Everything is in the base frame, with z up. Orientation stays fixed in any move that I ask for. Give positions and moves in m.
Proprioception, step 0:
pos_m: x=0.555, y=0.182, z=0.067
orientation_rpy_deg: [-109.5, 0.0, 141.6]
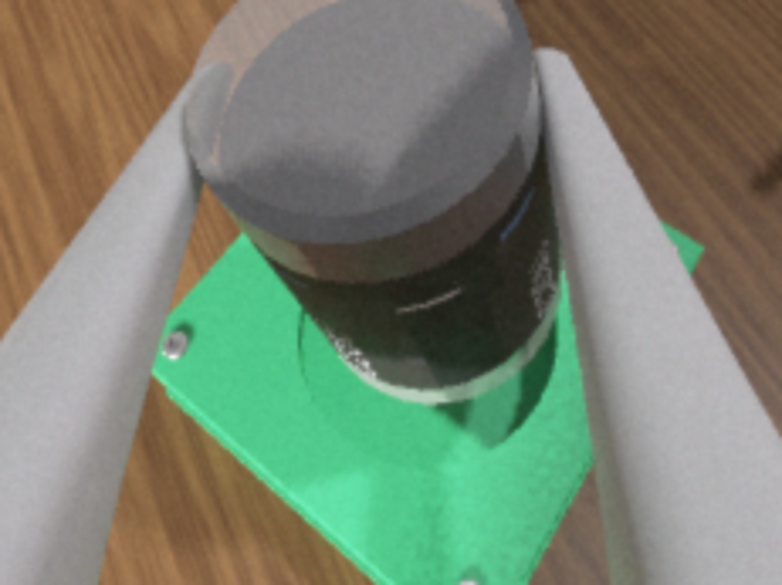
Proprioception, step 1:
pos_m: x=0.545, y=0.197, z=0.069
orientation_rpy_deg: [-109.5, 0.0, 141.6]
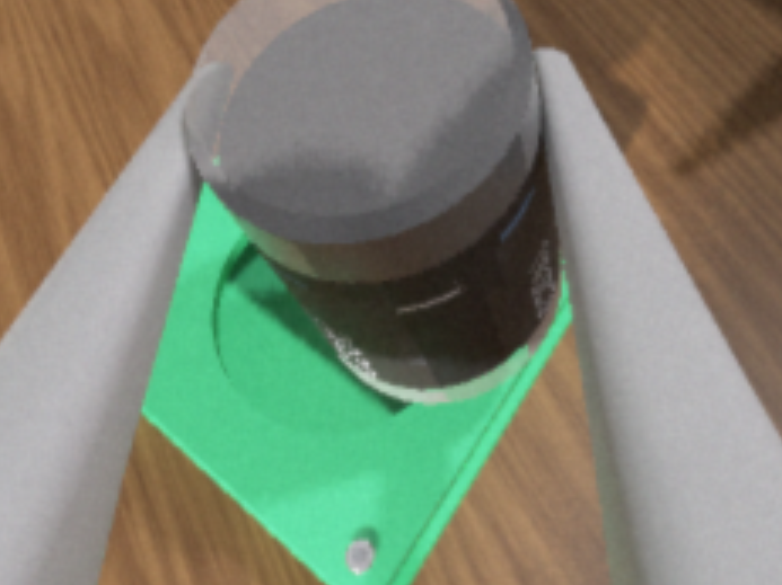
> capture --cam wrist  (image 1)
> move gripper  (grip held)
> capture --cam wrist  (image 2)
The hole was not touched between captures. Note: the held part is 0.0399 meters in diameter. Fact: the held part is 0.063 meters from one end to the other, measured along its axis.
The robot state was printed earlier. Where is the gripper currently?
x=0.545, y=0.197, z=0.069
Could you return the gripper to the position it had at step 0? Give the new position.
x=0.555, y=0.182, z=0.067
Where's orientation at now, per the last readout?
[-109.5, 0.0, 141.6]
